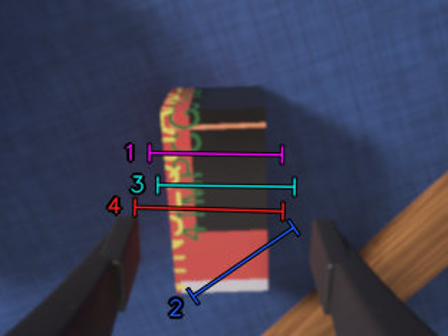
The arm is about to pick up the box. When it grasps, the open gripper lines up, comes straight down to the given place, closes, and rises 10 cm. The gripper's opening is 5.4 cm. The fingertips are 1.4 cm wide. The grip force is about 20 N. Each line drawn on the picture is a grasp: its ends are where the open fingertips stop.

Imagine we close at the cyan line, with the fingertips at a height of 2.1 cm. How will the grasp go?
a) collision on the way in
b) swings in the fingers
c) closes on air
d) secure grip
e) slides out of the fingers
d
